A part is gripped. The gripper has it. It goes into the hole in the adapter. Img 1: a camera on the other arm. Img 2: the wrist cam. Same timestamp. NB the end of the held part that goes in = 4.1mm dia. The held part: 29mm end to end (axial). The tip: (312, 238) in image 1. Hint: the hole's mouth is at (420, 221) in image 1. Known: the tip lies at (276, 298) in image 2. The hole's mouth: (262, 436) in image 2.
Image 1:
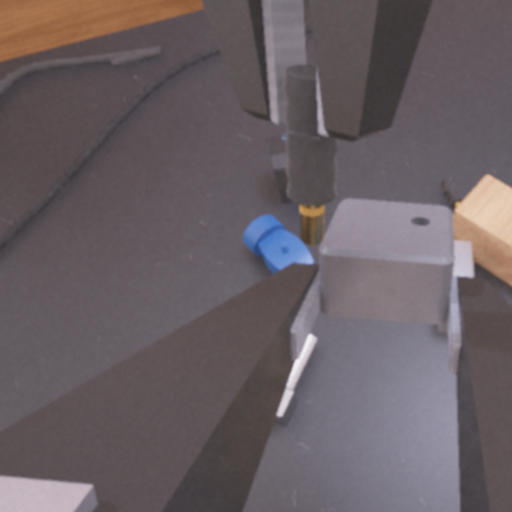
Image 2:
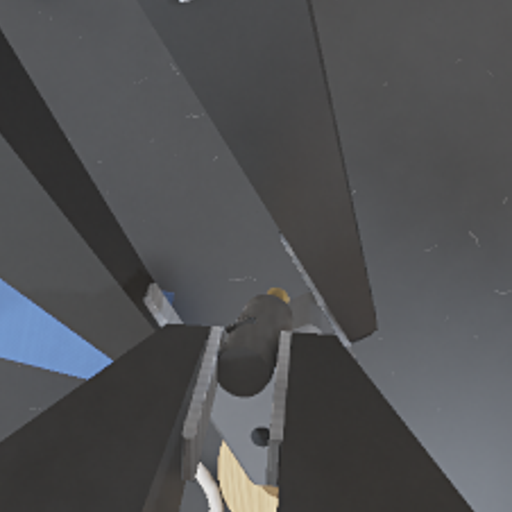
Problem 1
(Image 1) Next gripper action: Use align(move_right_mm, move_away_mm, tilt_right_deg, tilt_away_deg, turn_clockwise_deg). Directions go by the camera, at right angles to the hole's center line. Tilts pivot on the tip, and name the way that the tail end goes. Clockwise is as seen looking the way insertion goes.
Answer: align(21.5, 25.7, -2, 6, 0)

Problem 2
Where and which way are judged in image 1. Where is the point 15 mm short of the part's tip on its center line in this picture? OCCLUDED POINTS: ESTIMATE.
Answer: (312, 161)

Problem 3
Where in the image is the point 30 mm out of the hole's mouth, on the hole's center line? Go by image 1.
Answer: (431, 88)

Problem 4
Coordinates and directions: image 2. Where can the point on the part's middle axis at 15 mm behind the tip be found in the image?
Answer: (260, 332)

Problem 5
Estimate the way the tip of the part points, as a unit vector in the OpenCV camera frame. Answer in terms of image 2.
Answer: [0.13, -0.33, 0.94]

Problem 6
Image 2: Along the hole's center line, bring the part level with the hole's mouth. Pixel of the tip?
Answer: (280, 280)

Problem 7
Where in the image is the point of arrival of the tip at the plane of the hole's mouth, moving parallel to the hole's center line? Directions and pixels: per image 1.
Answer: (313, 276)
